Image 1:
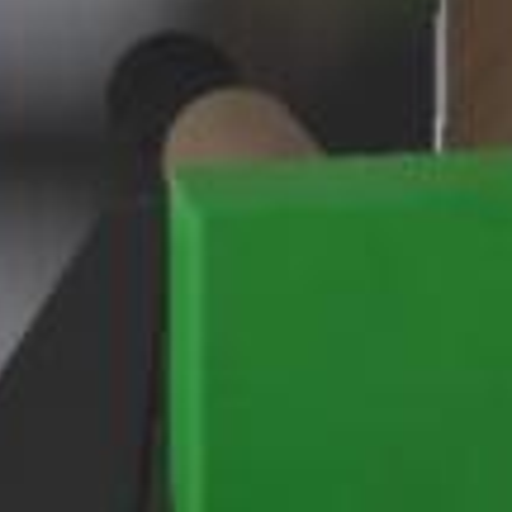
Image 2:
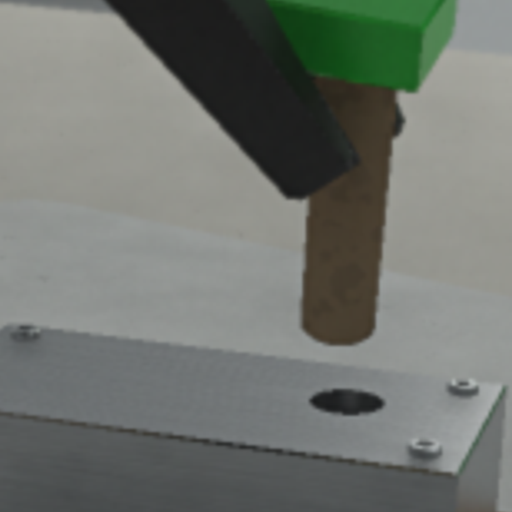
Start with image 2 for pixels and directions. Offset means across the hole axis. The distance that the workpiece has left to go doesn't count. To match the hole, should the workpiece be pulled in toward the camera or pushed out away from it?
Pushed out

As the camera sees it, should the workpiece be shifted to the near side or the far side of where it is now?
the far side

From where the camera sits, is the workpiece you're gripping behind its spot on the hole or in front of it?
In front

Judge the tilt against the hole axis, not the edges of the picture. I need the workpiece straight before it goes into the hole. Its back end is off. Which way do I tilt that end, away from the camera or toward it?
Away from the camera.

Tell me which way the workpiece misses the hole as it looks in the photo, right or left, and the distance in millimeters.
Left, 1.7 millimeters

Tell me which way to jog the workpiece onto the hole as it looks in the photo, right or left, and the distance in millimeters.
Right, 1.7 millimeters

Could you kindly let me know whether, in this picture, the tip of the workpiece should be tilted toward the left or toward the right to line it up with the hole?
The tip should be tilted toward the right.
